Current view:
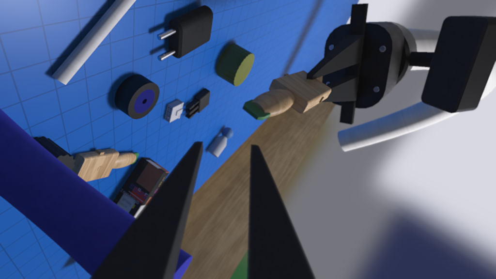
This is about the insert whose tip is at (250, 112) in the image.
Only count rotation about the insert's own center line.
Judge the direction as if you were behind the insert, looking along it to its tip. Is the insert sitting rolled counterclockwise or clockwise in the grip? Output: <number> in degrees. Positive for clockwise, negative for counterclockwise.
-27
